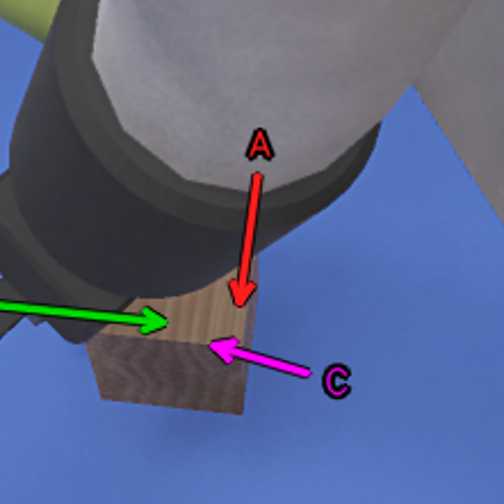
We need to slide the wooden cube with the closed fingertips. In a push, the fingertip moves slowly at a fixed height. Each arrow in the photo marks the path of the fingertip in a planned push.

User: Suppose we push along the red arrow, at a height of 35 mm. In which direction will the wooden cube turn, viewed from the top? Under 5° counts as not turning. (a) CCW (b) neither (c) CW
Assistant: c
